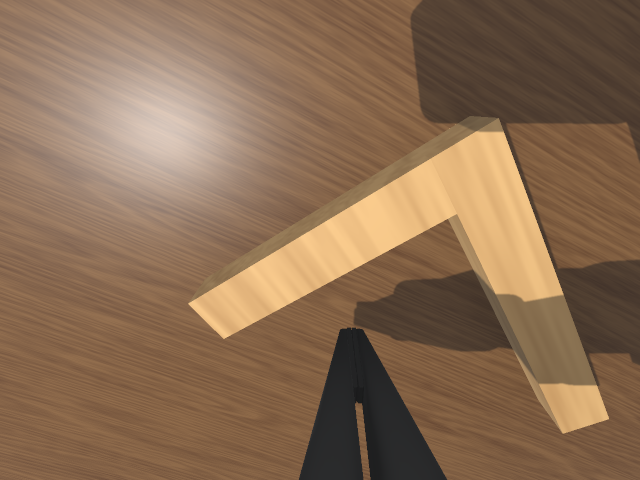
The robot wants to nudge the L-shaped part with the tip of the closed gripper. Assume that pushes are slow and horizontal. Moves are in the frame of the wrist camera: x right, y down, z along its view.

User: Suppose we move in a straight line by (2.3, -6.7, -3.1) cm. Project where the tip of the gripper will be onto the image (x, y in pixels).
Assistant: (447, 129)

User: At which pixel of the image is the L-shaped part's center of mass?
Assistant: (444, 283)

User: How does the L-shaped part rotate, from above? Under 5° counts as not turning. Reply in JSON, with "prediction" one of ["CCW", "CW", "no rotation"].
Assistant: {"prediction": "CW"}

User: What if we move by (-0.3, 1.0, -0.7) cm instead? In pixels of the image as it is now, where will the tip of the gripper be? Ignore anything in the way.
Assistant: (343, 367)

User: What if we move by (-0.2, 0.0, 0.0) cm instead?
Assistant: (346, 334)

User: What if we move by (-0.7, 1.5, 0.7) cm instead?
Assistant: (331, 365)
